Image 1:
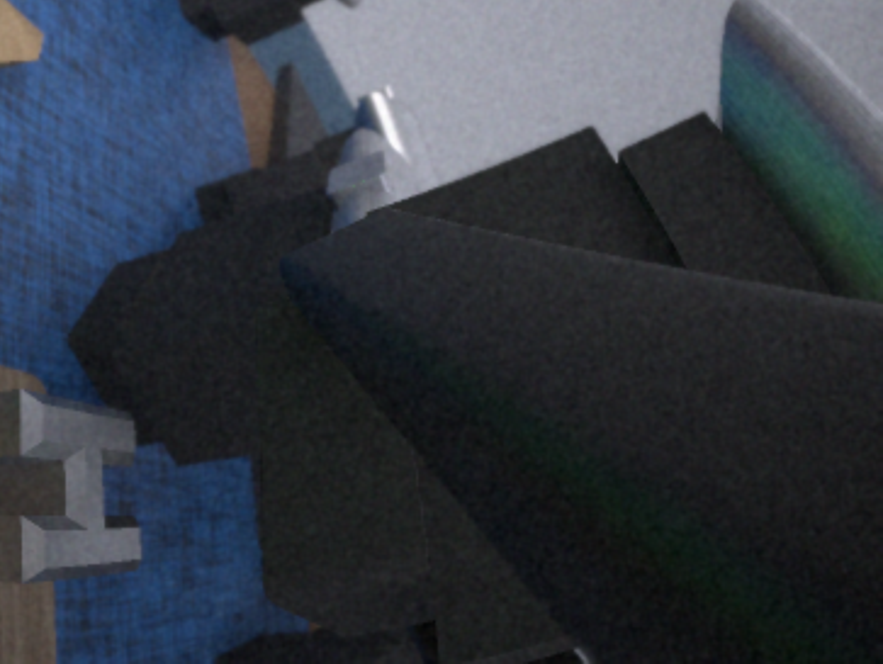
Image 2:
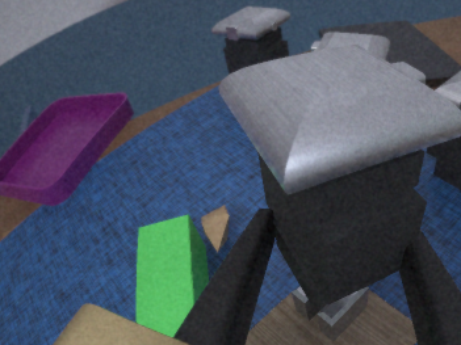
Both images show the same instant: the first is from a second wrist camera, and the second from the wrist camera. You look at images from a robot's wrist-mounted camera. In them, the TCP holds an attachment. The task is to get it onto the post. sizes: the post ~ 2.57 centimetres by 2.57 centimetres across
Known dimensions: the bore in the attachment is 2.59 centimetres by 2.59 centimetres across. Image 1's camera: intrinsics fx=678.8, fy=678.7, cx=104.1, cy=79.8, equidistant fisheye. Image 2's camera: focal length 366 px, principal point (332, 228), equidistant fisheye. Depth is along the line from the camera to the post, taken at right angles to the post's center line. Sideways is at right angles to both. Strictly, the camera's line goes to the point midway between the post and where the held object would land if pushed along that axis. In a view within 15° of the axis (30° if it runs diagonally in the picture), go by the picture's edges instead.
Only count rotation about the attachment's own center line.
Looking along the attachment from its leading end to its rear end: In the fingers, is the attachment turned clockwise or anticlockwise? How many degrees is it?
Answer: clockwise, 29°
